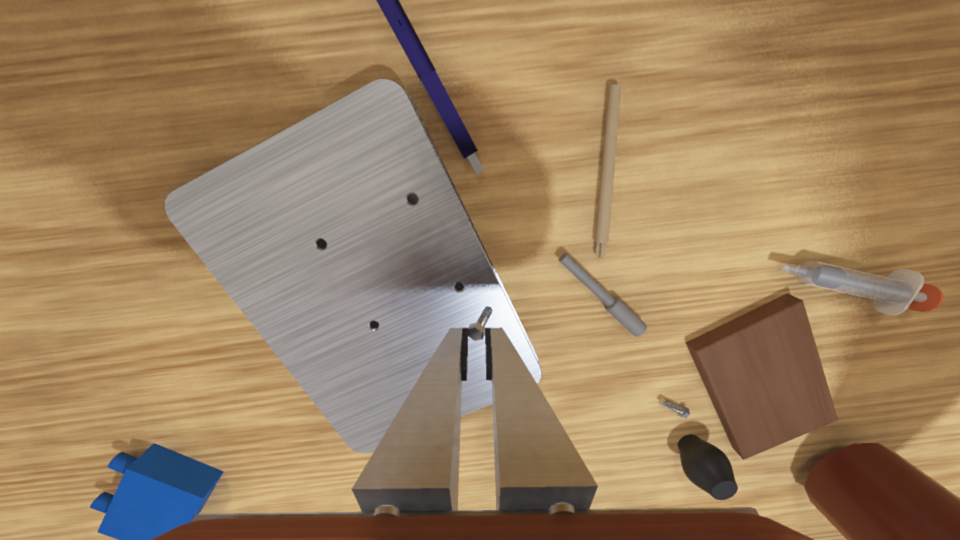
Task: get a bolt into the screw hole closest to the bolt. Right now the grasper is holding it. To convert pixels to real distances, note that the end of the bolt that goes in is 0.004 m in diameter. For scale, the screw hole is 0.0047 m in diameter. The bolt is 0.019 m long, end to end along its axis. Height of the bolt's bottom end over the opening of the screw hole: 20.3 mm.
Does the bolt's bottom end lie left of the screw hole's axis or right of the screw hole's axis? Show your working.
Leading end at (488, 309), screw hole at (459, 287)
Gap along the axis ≈ 20.3 mm
Pushed straight in, it lands at (486, 291)
Its miss has a component of 27.4 px right
Scale that way ≈ 2.06 px/mm
Offset = 27.4 / 2.06 = 13.3 mm
Answer: right
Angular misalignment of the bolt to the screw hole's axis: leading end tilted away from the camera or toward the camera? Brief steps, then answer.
Leading end at (488, 309)
10 mm back along its center line: (481, 322)
If it were straight, that would be at (489, 320)
The difference has a component of 1.9 px away from the camera
At about 2.22 px/mm, that's 1.9 / 2.22 = 0.9 mm
Its rear end leans asin(0.9 / 10) = 5° that way, so its leading end points toward the camera
Answer: toward
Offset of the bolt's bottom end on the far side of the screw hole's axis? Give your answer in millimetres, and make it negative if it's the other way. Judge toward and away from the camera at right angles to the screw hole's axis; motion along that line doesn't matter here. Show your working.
Leading end at (488, 309), screw hole at (459, 287)
Gap along the axis ≈ 20.3 mm
Pushed straight in, it lands at (486, 291)
Its miss has a component of 4.9 px away from the camera
Scale that way ≈ 1.91 px/mm
Offset = 4.9 / 1.91 = 2.6 mm
Answer: +2.6
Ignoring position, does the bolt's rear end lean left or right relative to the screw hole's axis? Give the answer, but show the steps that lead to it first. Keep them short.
Leading end at (488, 309)
10 mm back along its center line: (481, 322)
If it were straight, that would be at (489, 320)
The difference has a component of 8.2 px left
At about 2.48 px/mm, that's 8.2 / 2.48 = 3.3 mm
Its rear end leans asin(3.3 / 10) = 19° that way, so its leading end points right
Answer: left
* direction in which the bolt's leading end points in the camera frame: [0.30, -0.40, 0.87]
